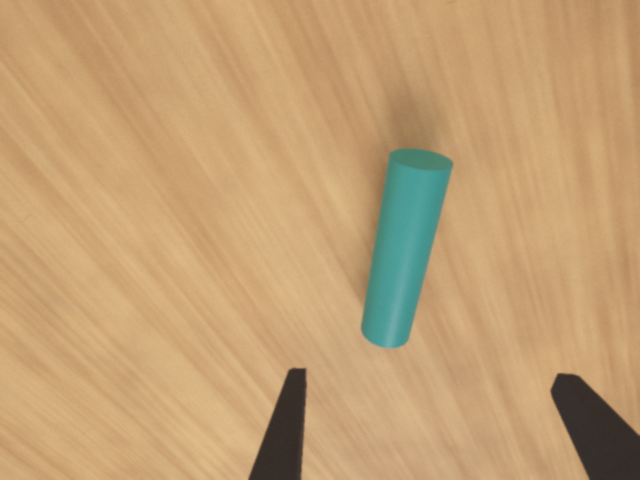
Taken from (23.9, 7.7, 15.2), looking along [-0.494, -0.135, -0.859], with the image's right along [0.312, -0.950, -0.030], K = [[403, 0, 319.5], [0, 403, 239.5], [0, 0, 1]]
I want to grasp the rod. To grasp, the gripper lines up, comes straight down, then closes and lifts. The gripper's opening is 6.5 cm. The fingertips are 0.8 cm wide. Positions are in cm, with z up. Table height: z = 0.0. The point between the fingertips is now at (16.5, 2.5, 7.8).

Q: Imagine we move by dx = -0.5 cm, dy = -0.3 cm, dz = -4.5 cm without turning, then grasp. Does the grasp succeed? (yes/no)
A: no

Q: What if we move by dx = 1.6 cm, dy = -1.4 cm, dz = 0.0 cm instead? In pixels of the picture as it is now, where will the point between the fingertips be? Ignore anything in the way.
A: (509, 352)

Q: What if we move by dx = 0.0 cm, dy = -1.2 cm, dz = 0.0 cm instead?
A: (471, 390)
